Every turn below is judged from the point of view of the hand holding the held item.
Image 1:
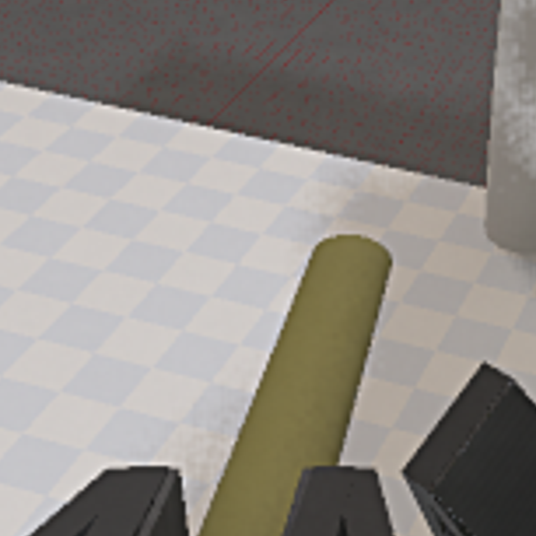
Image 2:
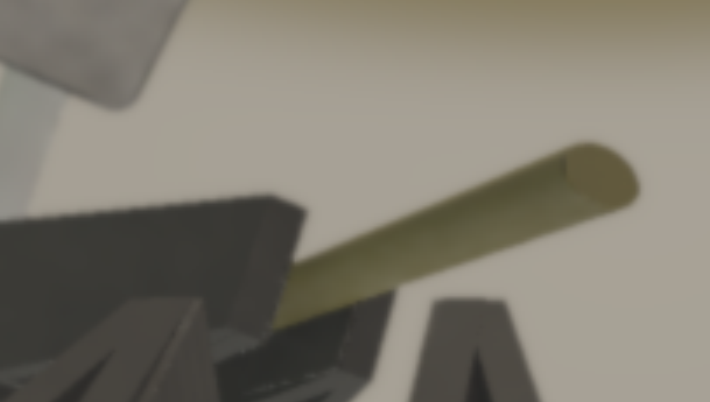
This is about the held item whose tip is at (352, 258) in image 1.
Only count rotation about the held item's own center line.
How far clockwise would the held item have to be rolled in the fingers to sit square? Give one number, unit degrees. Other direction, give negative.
-5
